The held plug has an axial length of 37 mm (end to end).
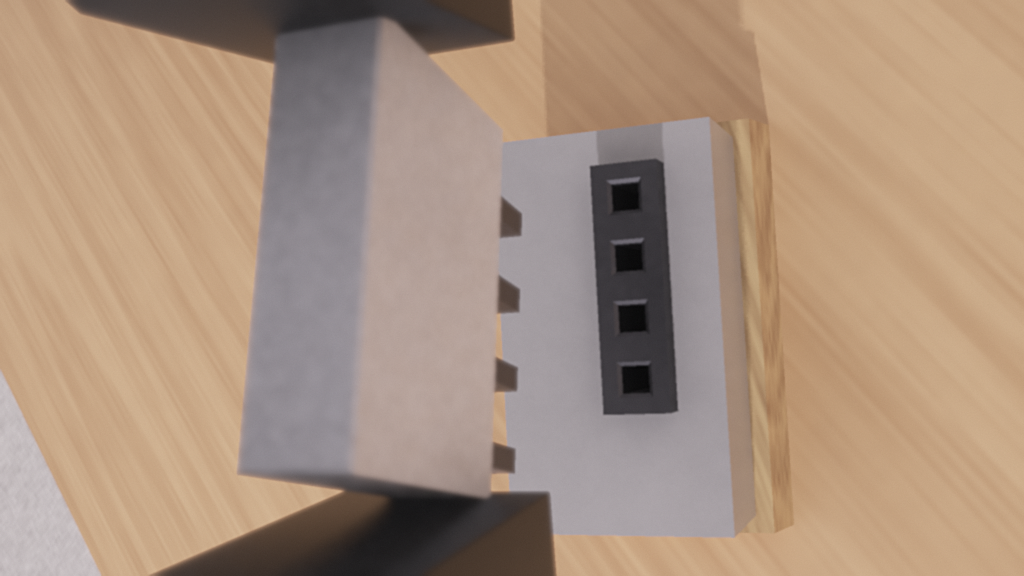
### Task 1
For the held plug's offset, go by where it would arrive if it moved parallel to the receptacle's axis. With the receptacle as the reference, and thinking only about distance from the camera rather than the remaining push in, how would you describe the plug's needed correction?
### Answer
Closer to the camera

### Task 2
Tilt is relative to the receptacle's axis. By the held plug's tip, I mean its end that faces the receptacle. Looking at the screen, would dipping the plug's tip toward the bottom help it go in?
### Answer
No

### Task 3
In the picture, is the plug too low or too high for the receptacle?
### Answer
It's too low in the picture.

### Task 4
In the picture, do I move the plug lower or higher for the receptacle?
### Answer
Move it higher in the picture.

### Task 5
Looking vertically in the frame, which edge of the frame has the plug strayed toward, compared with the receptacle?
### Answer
The bottom edge
